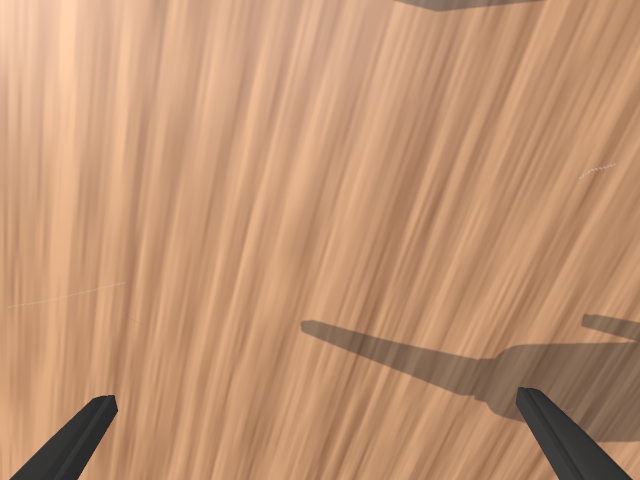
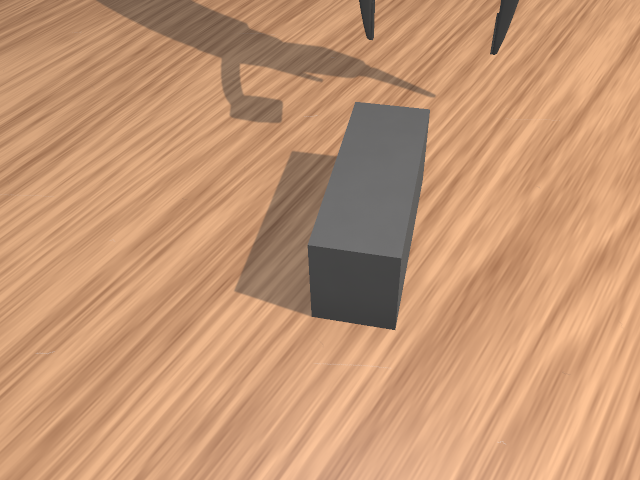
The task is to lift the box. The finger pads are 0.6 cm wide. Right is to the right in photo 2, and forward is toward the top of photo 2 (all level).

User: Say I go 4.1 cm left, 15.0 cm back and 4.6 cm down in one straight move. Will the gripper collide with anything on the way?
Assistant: No
